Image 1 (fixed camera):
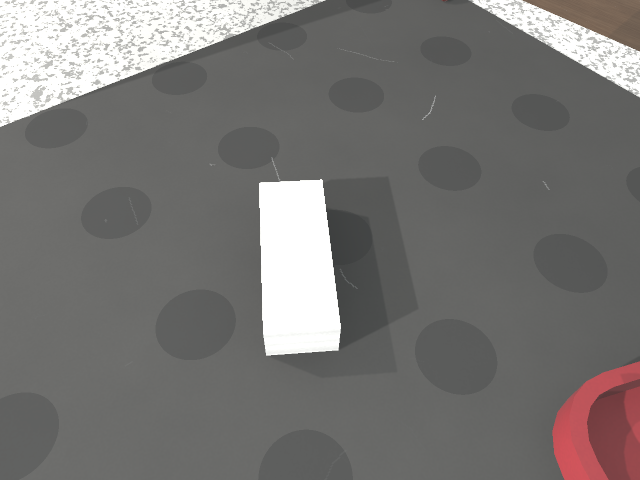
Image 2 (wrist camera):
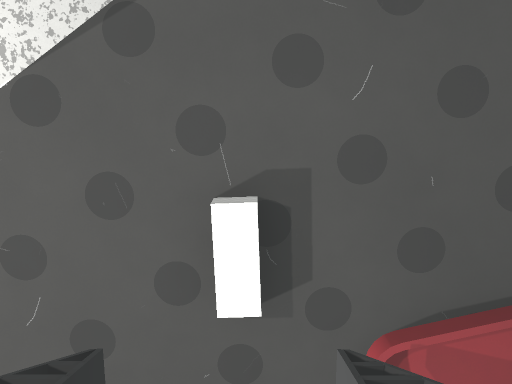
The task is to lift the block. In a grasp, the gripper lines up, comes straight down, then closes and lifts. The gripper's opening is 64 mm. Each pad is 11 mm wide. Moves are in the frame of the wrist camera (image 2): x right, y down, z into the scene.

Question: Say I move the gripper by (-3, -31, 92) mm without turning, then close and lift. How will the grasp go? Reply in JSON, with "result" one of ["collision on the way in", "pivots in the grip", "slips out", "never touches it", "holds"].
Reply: {"result": "holds"}

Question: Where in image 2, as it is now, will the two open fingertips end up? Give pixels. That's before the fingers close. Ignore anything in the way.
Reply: (166, 226) and (294, 226)
